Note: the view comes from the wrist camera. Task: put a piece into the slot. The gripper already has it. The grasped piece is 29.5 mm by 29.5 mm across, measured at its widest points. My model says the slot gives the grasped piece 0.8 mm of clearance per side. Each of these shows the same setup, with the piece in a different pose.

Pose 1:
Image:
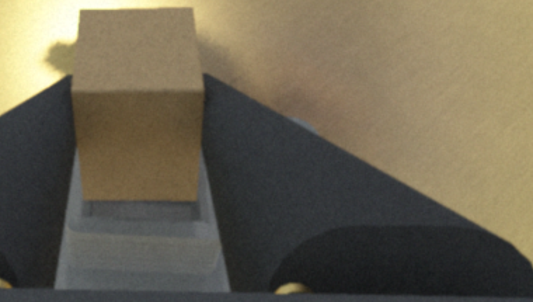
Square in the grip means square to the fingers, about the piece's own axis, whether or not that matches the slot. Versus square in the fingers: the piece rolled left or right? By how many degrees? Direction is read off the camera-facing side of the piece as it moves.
0°

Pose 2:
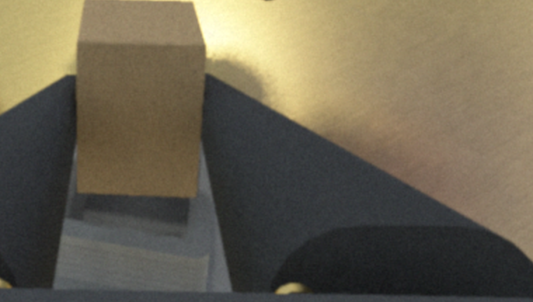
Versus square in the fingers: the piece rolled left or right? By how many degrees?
0°

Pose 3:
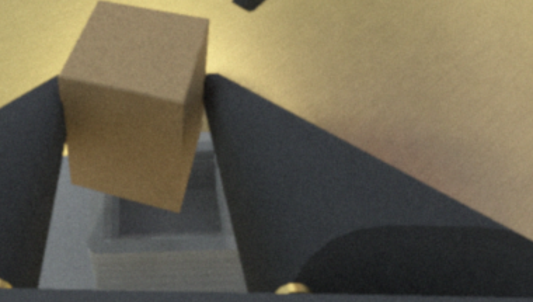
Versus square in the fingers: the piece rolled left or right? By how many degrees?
left, 17°

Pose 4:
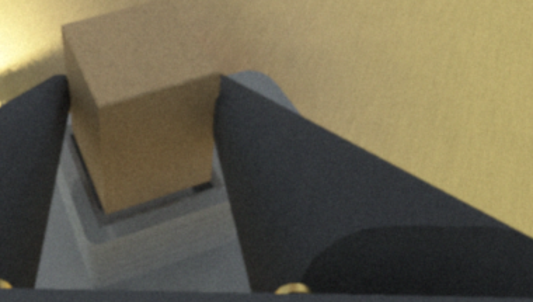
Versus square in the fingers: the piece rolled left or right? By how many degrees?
right, 21°

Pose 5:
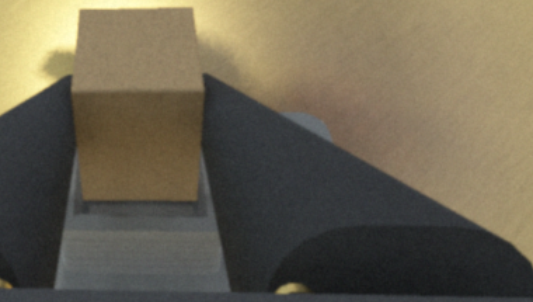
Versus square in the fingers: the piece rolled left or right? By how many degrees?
0°

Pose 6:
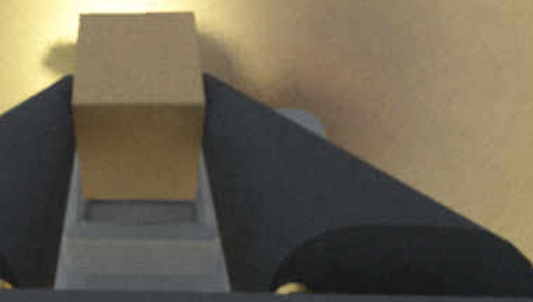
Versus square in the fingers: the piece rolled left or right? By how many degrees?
0°

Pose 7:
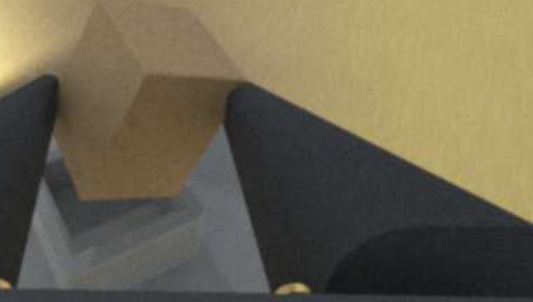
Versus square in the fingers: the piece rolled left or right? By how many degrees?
right, 25°

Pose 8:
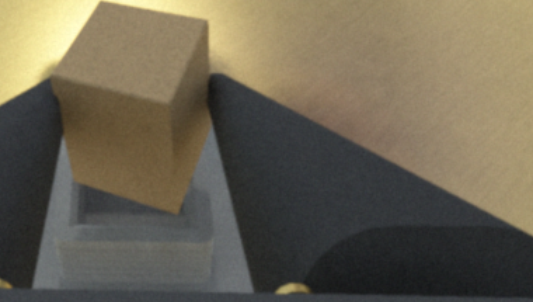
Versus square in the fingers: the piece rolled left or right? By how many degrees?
left, 22°
